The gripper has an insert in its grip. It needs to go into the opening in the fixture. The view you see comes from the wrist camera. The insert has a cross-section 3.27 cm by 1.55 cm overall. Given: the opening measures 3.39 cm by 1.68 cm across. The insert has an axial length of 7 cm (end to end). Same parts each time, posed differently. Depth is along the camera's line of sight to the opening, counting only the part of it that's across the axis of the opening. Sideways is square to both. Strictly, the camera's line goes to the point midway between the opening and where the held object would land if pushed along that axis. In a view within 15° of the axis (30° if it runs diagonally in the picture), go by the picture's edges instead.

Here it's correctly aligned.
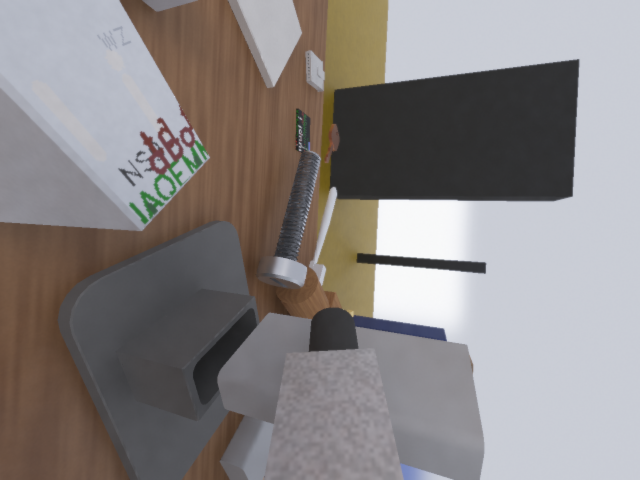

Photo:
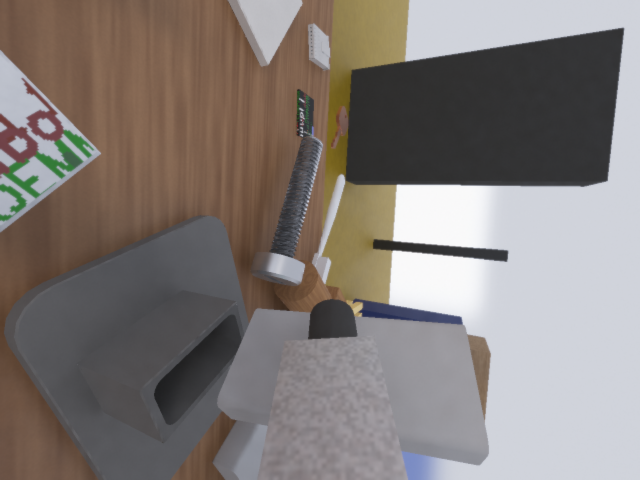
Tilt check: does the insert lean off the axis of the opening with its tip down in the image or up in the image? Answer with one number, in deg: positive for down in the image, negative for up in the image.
8
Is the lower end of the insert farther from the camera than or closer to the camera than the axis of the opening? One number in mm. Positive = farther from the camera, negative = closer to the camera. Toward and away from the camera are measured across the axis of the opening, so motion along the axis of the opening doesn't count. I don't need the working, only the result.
7
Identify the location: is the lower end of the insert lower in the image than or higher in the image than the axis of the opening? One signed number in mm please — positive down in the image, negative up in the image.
-5
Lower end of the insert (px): (246, 359)

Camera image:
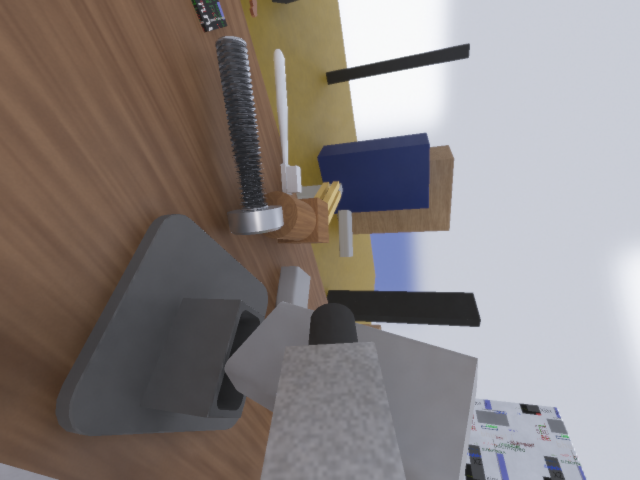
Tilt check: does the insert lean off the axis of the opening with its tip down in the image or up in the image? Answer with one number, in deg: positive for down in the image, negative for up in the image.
-13
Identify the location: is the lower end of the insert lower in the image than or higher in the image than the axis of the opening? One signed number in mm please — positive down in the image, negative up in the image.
-6
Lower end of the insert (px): (263, 343)

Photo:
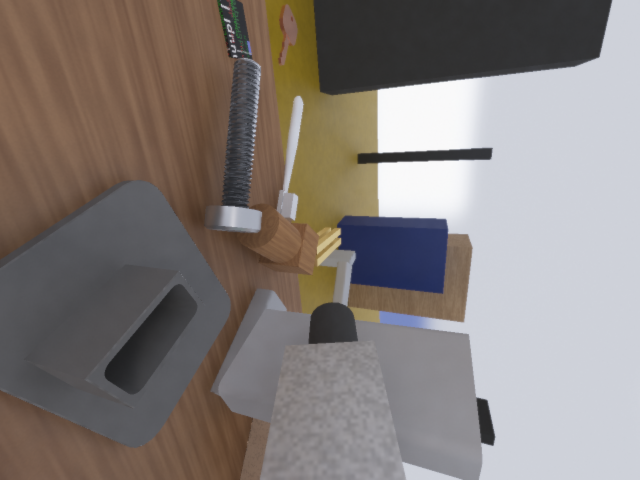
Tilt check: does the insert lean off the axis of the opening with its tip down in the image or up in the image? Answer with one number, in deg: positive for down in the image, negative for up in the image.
1
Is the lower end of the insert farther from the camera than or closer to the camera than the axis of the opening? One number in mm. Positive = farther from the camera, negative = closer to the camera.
16
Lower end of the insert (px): (252, 355)

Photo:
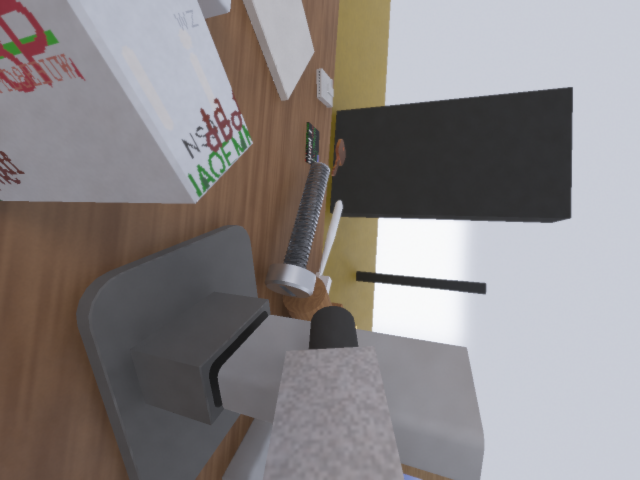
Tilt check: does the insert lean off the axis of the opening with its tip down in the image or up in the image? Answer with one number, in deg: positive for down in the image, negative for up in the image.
0
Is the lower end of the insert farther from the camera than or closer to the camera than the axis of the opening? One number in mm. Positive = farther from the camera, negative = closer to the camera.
0
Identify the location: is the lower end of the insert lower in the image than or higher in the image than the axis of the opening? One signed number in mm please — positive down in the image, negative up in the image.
0
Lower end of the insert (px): (251, 356)

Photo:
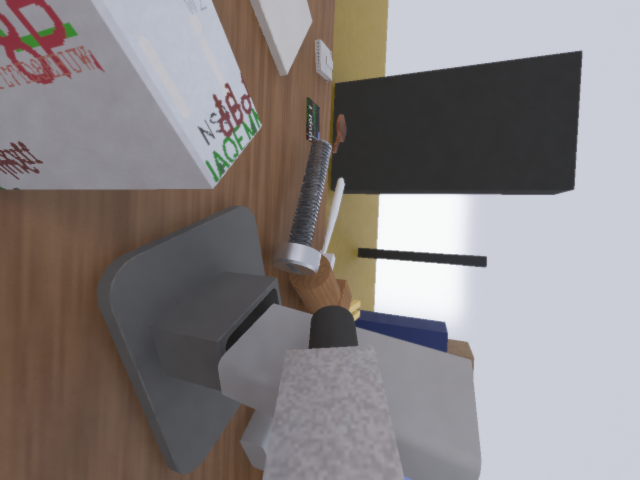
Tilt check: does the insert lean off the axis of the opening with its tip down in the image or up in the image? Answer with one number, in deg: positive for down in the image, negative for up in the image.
-6
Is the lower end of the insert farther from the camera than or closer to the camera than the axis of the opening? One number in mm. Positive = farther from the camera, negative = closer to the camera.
-3
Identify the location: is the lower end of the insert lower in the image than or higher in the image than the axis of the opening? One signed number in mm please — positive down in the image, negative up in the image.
6
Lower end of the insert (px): (252, 344)

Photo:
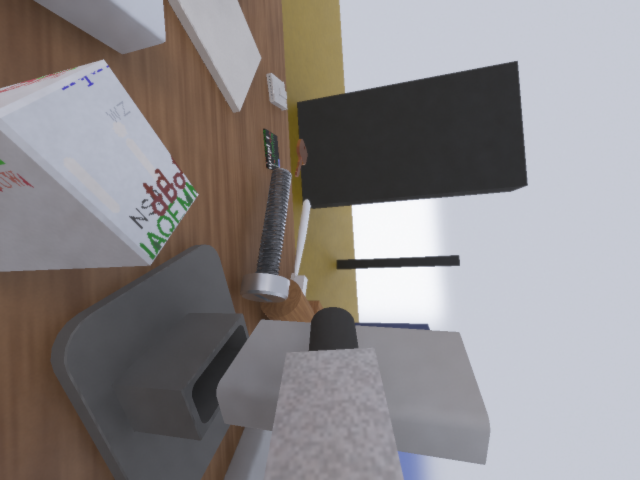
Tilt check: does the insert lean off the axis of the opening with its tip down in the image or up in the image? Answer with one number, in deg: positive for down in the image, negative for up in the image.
-2
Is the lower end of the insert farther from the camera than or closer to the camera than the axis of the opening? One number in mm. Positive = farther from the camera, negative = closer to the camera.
-9
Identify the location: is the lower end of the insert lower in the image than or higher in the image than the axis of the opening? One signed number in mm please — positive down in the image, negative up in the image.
-2
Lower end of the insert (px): (246, 365)
